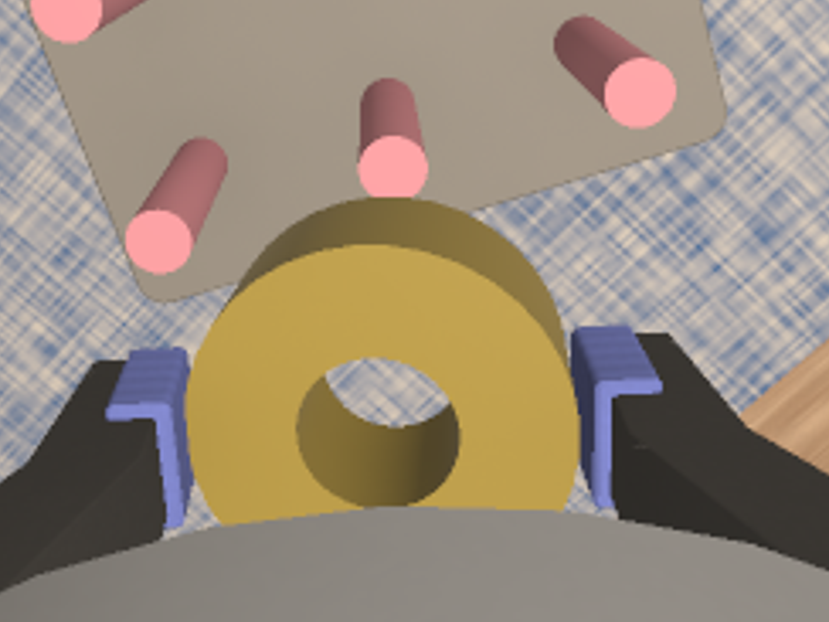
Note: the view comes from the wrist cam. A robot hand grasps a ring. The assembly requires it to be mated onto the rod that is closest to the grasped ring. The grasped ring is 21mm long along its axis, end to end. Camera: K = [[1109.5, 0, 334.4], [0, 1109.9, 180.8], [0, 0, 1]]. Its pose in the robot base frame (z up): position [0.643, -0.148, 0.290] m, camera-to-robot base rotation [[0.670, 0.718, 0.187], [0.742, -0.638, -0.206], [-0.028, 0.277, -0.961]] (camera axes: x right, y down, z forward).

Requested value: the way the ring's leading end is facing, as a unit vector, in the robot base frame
[0.10, 0.05, -0.99]

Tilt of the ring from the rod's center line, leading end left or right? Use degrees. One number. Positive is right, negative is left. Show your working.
Leading end at (392, 361)
20 mm back along its center line: (378, 431)
If it were straight, that would be at (396, 437)
The difference has a component of 18.0 px left
At about 8.85 px/mm, that's 18.0 / 8.85 = 2.0 mm
Its tail end leans asin(2.0 / 20) = 6° that way, so its leading end points right
=> 6

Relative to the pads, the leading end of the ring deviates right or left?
right

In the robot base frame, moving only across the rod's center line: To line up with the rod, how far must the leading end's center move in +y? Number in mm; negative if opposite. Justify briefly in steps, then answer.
Move right ≈ 2.1 mm, along [0.61, 0.79, 0.00]
Move away from the camera ≈ -1.2 mm, along [0.79, -0.61, 0.00]
y: 2.1 × 0.79 + -1.2 × -0.61 = 2.4 mm
=> 2.4

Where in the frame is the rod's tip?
(393, 169)

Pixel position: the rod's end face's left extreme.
(358, 171)

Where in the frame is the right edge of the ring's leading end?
(566, 357)

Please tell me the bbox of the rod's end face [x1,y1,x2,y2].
[358, 136, 427, 202]

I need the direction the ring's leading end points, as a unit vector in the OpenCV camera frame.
[0.13, -0.24, 0.96]

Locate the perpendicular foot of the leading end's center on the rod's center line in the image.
(408, 351)

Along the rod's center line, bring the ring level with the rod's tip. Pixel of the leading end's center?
(383, 175)

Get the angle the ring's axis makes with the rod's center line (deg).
6
